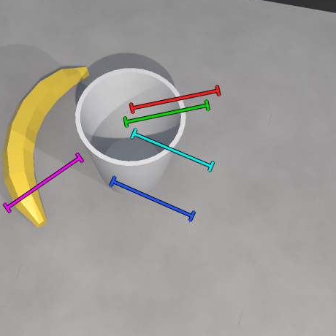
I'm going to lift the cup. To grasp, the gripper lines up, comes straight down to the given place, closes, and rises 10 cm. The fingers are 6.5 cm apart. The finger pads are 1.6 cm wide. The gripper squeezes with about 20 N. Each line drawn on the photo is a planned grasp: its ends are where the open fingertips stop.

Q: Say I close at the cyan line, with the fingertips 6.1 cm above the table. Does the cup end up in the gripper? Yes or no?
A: Yes
